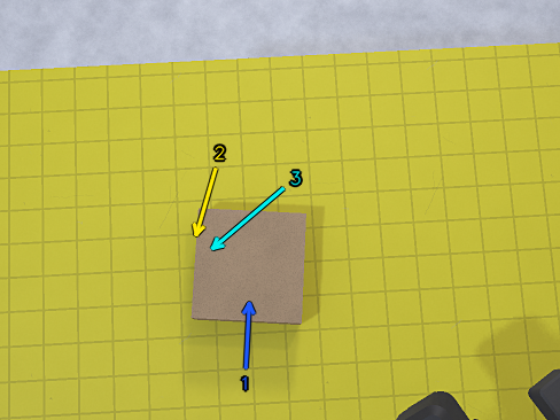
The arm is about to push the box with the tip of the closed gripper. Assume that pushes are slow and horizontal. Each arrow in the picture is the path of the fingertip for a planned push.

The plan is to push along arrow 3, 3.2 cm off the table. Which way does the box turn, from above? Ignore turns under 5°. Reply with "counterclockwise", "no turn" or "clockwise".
counterclockwise
